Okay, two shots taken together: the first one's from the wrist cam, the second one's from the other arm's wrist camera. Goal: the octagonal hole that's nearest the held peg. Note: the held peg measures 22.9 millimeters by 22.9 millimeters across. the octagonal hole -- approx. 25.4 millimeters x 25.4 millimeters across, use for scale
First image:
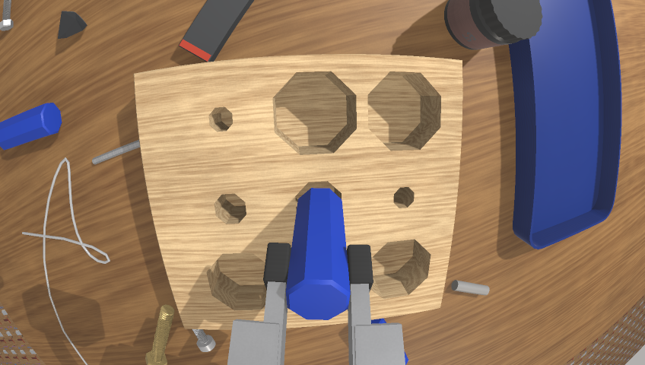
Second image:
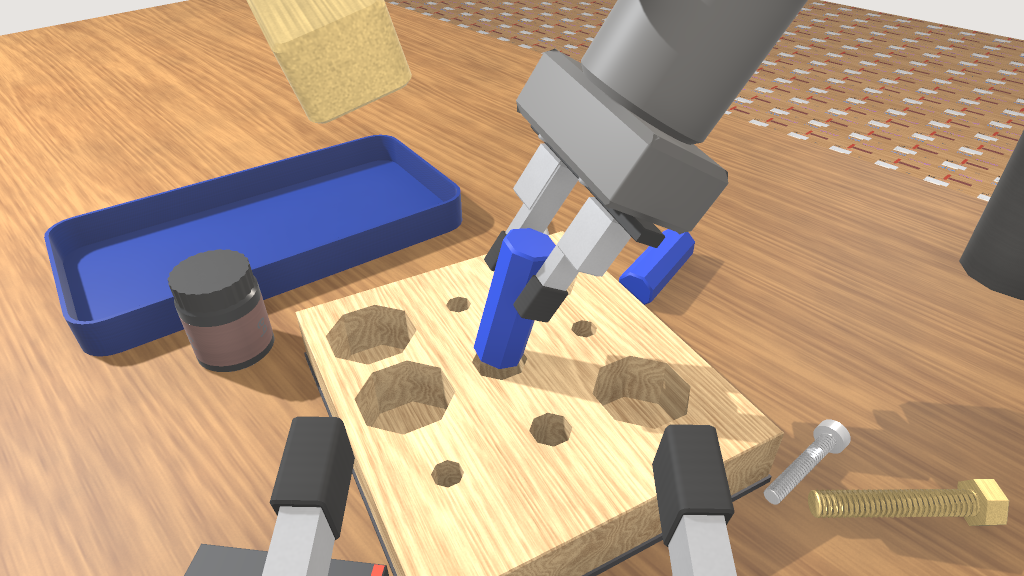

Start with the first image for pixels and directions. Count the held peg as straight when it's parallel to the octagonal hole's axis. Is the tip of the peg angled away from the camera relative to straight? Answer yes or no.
no

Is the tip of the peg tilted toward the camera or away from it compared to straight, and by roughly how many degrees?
Toward the camera, 11°

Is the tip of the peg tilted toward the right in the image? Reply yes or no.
yes
